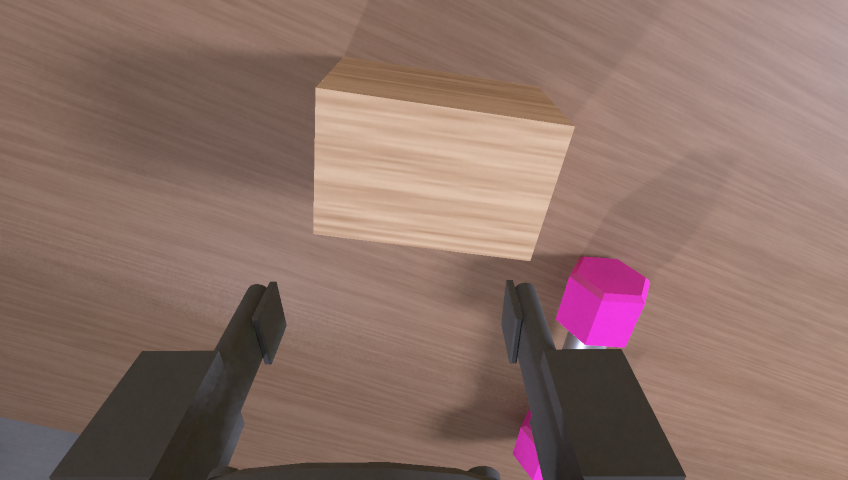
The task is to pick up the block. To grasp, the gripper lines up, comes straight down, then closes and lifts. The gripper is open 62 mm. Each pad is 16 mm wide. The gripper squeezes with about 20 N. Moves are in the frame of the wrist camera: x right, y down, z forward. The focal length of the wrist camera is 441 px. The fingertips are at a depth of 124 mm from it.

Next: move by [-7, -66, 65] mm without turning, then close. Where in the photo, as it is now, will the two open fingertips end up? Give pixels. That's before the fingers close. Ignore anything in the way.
[315, 128] and [460, 127]

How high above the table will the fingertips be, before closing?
37 mm

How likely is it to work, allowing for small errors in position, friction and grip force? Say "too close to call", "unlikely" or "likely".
unlikely
